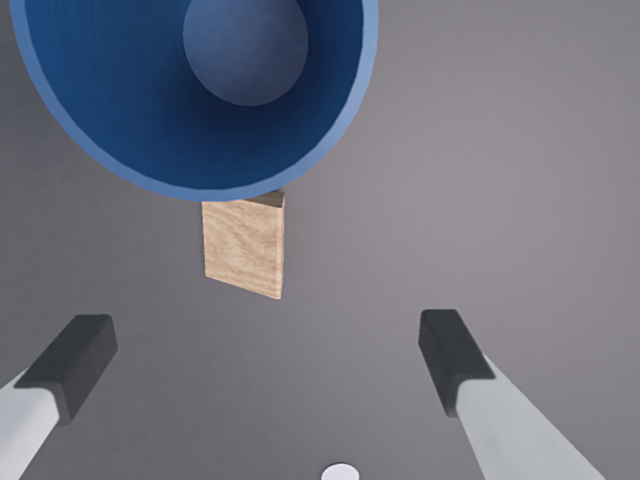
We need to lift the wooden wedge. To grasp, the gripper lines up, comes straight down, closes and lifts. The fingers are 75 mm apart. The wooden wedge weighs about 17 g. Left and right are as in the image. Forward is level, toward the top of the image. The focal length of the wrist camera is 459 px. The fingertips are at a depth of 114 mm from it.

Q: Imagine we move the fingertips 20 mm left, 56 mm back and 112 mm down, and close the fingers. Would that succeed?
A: No

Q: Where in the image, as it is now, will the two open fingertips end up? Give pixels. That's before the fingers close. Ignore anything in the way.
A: [177, 304] and [322, 302]

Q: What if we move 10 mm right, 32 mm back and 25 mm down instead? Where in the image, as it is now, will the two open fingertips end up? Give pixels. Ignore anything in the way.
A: [194, 374] and [424, 370]

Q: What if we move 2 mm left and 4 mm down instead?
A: [114, 323] and [407, 318]
